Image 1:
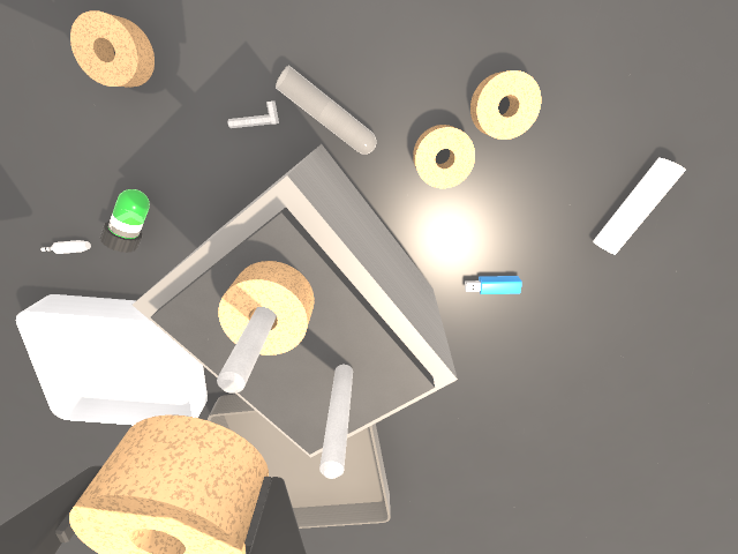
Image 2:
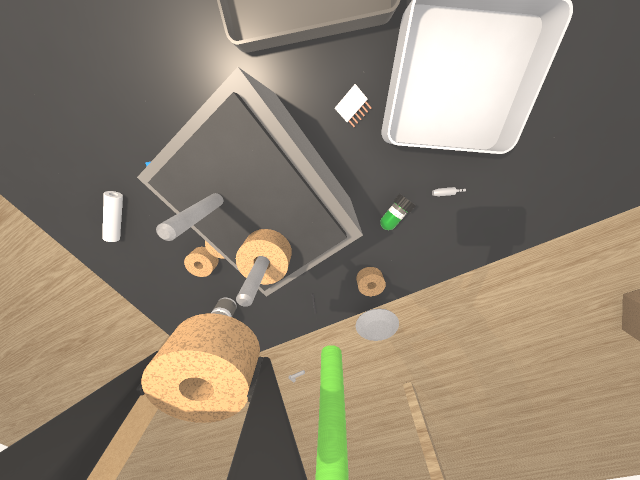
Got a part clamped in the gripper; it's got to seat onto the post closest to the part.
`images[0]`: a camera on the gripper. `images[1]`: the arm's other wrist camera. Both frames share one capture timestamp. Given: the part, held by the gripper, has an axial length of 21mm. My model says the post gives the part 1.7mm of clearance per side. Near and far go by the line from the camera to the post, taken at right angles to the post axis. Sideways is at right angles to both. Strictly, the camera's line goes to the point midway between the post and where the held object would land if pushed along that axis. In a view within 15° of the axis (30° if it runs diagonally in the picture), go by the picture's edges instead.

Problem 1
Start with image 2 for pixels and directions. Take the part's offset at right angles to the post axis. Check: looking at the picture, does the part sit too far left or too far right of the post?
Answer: Too far left
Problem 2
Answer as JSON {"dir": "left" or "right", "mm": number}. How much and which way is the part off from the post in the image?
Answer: {"dir": "left", "mm": 1.9}
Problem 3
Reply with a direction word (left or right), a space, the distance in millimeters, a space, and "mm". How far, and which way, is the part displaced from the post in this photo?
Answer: left 1.9 mm
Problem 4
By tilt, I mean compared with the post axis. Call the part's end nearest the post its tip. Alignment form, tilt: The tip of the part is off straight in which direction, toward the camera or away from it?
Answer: The tip is off straight by 6° away from the camera.
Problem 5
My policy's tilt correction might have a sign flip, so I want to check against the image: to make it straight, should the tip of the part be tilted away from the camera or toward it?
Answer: The tip should be tilted toward the camera.
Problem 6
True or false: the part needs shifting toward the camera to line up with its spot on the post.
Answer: True
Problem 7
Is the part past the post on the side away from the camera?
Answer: Yes
